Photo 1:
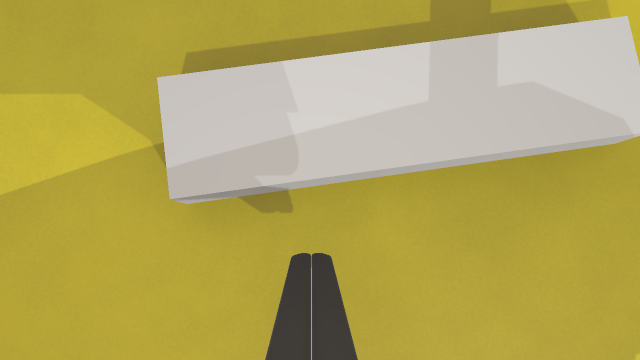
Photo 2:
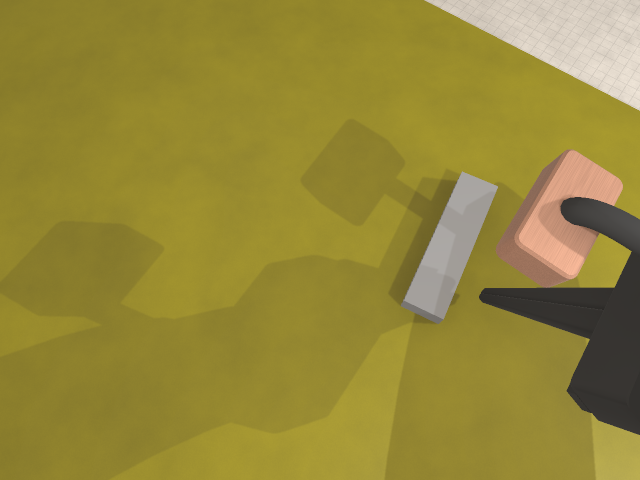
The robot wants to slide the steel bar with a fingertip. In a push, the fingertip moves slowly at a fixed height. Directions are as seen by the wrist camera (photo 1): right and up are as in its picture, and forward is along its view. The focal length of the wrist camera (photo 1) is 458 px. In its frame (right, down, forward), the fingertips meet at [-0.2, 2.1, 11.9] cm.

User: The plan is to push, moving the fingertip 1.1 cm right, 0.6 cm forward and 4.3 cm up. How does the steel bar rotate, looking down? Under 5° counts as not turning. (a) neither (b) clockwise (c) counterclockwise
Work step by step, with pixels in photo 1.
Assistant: The push goes from [311, 261] to [352, 99].
In photo 1, it goes mostly up.
The center of mass is at [400, 112]. Projected to the push's height, it's at [403, 109].
The push's line passes left of the center of mass.
Pushing up, left of the center of mass, turns it clockwise.
Answer: b
